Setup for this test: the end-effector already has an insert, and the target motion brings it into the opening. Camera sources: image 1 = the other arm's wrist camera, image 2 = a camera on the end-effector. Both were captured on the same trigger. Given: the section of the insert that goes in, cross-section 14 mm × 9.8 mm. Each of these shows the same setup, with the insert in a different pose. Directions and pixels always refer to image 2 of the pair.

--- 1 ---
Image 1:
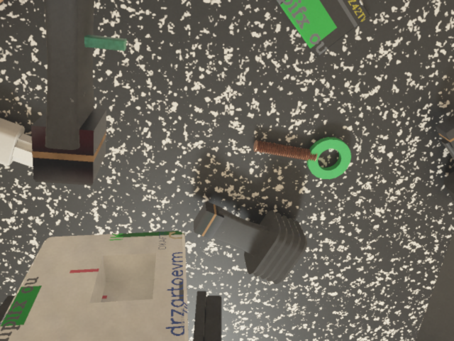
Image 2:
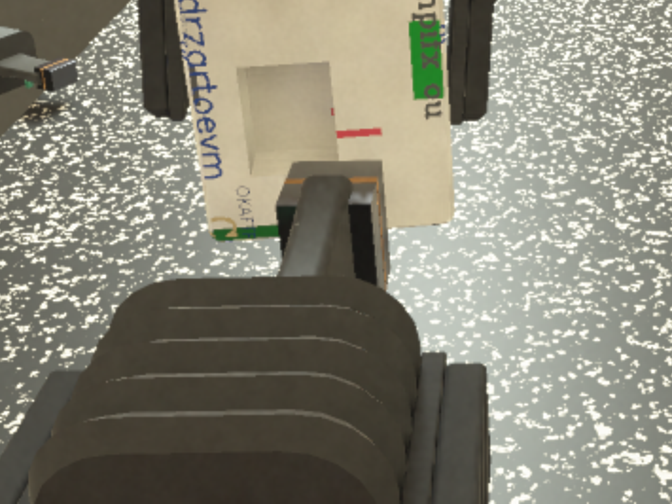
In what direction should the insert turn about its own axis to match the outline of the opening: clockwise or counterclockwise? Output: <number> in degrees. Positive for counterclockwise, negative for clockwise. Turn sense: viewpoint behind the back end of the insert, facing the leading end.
0.0

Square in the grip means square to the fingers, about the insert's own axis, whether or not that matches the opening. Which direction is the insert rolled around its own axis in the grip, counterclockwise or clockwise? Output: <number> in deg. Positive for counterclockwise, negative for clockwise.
0.0

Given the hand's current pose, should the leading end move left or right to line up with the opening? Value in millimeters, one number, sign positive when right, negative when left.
-7.7
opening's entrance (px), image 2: (289, 120)
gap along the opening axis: 23.8 mm

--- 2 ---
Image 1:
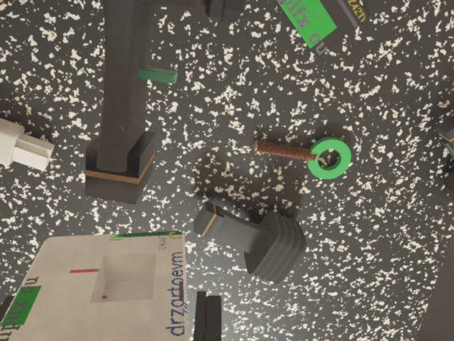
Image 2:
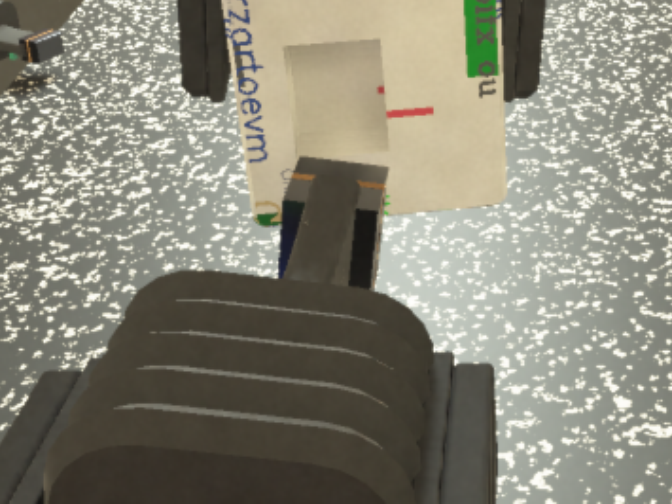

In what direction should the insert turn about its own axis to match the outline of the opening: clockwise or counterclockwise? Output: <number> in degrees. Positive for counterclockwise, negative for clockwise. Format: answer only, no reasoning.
+9.3

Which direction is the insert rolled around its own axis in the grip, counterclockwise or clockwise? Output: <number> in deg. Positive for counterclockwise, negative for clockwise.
-9.3

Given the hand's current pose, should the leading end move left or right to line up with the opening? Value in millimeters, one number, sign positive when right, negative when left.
-0.6

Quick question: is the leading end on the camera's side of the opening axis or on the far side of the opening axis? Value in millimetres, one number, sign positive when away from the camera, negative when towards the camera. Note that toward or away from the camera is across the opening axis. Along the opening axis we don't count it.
+4.9
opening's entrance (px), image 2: (337, 100)
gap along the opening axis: 18.0 mm

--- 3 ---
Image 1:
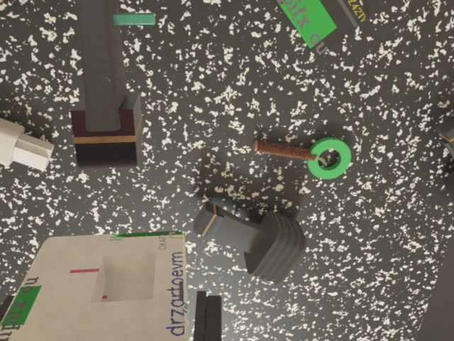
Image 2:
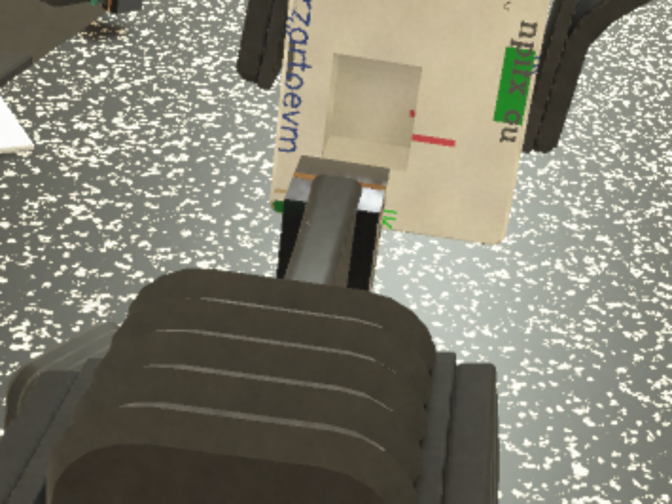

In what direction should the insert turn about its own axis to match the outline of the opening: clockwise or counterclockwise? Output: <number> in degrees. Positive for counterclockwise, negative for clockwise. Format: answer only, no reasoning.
0.0

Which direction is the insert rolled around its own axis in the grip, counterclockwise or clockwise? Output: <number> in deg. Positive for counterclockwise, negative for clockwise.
-11.0

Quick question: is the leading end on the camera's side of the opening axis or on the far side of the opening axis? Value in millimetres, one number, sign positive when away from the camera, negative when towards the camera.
-0.8
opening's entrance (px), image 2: (371, 113)
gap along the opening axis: 26.8 mm
